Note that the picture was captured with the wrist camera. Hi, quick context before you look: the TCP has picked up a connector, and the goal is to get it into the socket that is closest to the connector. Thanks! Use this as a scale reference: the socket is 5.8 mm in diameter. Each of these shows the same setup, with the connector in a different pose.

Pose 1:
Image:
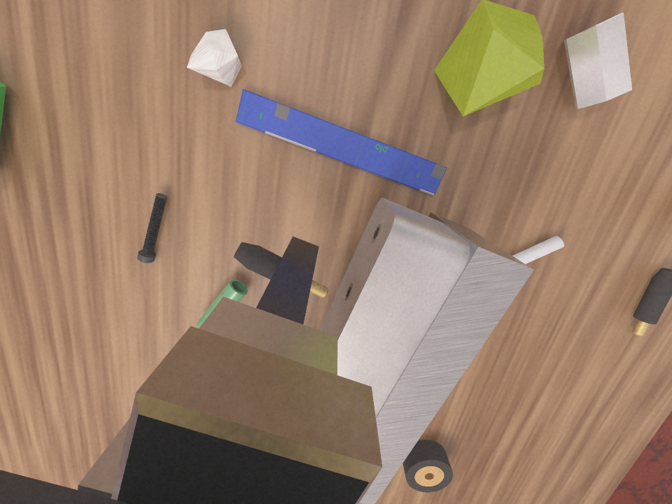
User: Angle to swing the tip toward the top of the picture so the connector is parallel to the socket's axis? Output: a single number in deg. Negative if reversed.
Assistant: 6

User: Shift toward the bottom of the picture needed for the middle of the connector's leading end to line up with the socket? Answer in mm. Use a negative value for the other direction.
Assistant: -4.4

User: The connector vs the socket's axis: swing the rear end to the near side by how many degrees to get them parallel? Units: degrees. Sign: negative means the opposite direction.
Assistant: -15

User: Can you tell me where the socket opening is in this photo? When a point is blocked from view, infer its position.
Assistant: [348, 291]

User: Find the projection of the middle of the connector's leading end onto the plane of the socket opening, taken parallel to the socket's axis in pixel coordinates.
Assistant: [346, 300]

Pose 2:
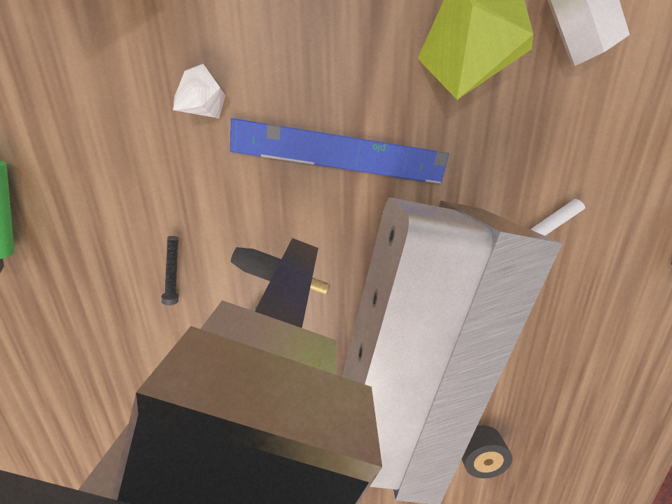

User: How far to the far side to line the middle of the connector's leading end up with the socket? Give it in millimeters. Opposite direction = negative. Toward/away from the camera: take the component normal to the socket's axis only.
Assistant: 4.0

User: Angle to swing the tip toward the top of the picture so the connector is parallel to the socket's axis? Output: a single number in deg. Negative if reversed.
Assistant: 11

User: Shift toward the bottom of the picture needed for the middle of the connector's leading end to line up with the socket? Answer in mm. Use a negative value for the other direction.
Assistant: 0.6

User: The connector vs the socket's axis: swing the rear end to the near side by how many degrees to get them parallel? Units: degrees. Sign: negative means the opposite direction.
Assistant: -3

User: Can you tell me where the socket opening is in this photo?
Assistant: [375, 298]

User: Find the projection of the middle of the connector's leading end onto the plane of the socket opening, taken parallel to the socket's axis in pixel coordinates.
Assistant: [377, 297]

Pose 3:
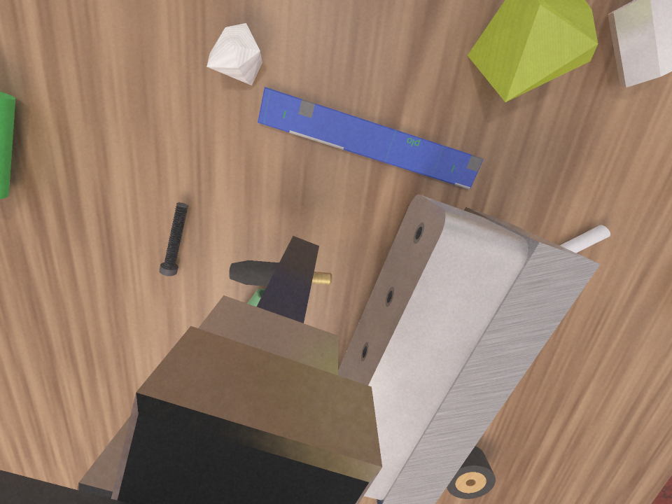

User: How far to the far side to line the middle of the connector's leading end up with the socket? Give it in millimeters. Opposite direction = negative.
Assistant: -3.7

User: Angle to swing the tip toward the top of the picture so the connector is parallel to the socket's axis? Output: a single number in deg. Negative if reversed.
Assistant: -13

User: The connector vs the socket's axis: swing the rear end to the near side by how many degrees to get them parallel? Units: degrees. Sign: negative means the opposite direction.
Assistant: 3

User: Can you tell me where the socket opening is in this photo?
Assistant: [389, 296]

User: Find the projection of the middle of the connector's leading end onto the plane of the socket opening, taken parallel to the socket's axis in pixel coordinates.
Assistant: [387, 296]

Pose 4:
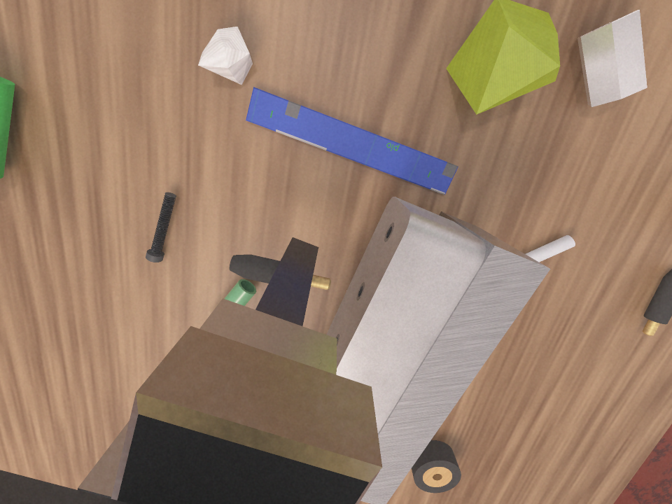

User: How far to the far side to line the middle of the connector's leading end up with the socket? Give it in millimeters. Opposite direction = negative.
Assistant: 5.6

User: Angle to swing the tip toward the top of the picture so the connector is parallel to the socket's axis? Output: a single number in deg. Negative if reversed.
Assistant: -8

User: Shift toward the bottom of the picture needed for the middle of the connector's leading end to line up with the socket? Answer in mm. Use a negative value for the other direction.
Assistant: -2.0

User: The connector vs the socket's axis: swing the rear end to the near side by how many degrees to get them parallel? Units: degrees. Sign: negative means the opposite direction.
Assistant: 3

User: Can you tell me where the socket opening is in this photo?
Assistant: [360, 291]

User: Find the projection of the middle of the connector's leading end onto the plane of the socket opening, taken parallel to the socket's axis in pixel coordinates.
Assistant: [361, 296]

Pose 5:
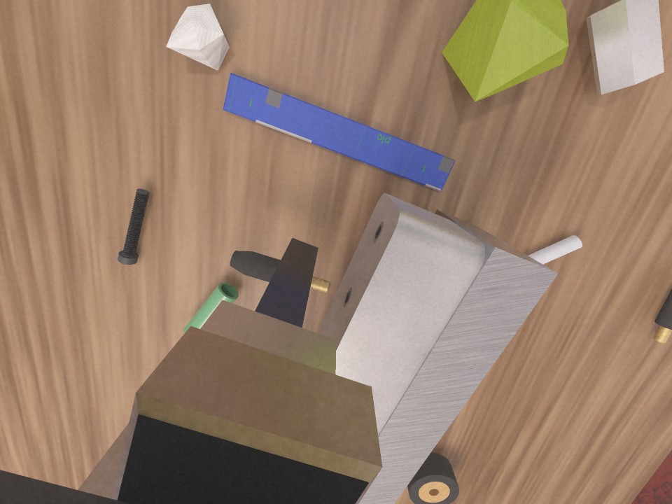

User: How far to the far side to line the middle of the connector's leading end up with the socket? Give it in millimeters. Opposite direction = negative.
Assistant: -7.3

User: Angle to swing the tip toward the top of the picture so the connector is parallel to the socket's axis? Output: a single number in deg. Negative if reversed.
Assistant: -3

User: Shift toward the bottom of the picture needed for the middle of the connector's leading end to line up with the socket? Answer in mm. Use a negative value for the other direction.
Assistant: 1.2

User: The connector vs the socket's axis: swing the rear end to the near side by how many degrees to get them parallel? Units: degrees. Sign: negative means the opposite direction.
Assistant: 2

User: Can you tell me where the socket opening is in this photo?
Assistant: [347, 297]

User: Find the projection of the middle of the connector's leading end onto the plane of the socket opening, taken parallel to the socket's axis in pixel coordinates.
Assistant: [345, 293]

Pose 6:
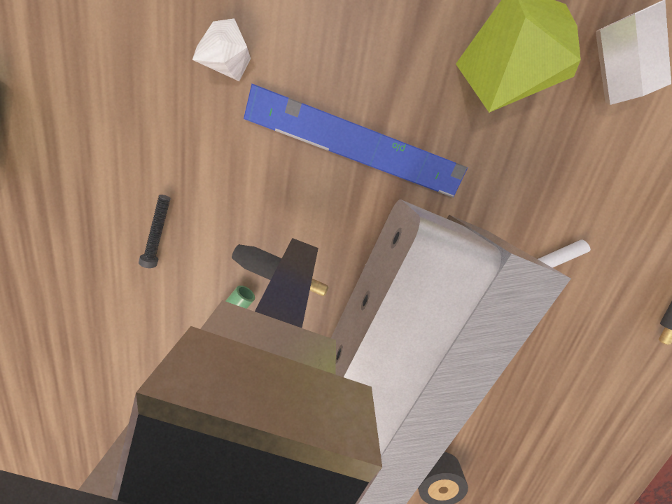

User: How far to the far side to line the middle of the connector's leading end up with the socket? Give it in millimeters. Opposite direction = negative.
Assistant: -2.2

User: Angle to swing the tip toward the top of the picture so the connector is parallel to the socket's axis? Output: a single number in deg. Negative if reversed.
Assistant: 3

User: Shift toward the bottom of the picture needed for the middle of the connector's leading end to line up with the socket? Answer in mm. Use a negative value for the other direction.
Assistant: -2.3

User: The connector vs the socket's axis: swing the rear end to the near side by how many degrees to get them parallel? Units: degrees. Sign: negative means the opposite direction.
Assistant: 6

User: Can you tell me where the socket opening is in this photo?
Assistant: [365, 300]

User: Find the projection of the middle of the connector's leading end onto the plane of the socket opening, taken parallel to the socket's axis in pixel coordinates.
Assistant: [362, 304]

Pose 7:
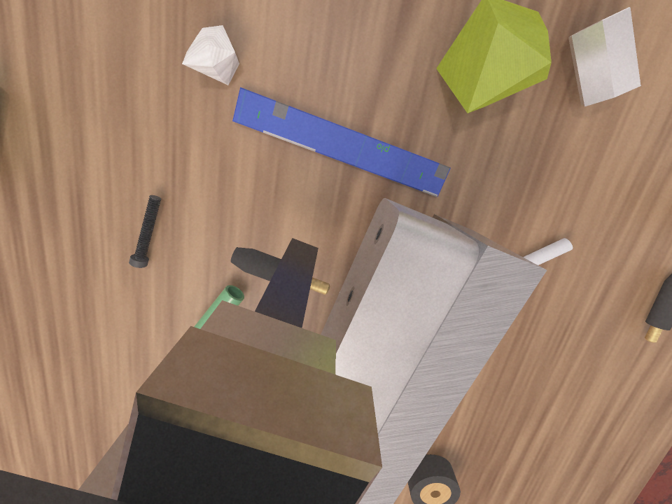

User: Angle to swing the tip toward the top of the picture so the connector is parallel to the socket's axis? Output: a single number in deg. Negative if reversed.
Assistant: 0

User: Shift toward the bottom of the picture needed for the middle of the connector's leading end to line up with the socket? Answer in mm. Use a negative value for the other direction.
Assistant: -0.7

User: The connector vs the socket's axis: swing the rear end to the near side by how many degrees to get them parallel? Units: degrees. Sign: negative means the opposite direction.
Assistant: -1

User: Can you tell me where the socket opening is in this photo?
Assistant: [350, 296]

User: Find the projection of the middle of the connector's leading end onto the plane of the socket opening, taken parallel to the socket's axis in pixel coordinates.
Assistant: [349, 297]

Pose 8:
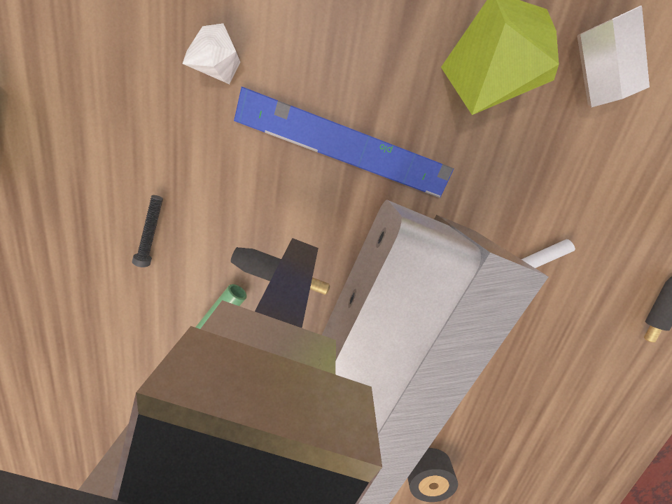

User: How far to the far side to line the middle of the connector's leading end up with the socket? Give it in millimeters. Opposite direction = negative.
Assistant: 0.0

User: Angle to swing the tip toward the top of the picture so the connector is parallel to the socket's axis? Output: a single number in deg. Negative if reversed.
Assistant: 0

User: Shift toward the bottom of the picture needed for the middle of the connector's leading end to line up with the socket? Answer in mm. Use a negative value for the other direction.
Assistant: 0.0

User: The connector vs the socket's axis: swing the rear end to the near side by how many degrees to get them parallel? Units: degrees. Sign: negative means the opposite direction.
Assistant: 0

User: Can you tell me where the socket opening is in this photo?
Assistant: [352, 298]

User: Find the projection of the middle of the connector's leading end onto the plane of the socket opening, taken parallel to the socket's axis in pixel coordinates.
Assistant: [352, 298]
